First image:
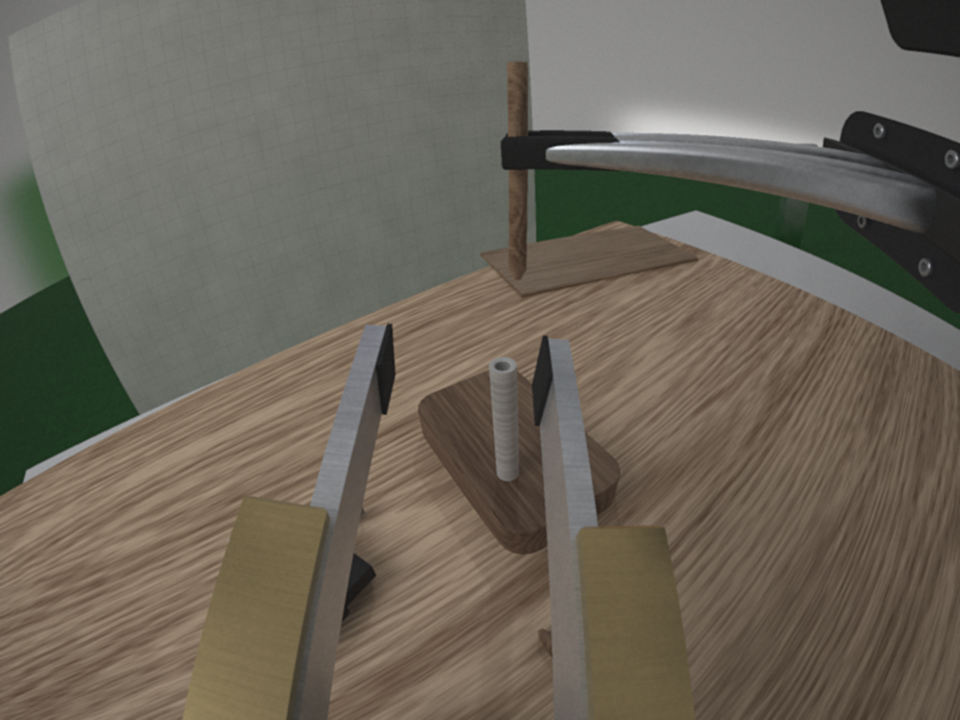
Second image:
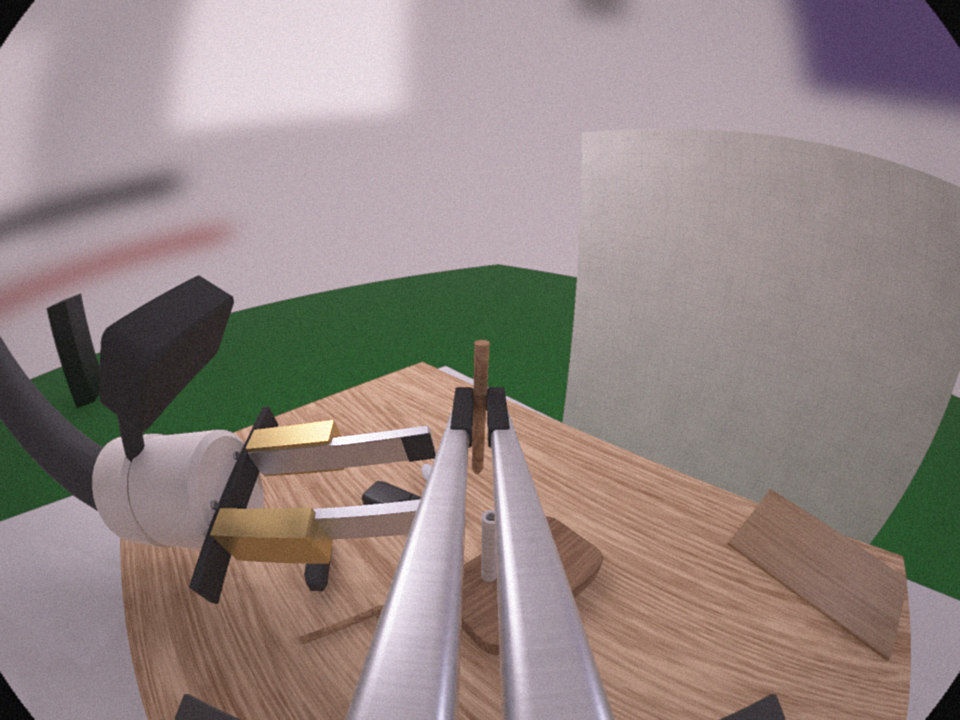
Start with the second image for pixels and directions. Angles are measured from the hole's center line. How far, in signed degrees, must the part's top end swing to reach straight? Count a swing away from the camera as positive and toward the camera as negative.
+2°

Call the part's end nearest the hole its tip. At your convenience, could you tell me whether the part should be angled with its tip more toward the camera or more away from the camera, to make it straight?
Toward

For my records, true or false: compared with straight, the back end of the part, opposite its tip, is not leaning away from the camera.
True

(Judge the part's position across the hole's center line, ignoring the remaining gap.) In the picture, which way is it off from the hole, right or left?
left

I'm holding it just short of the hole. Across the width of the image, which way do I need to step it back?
To the right.

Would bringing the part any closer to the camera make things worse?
Yes

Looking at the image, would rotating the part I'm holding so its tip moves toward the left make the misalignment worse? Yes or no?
Yes

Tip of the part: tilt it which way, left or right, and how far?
2° to the right
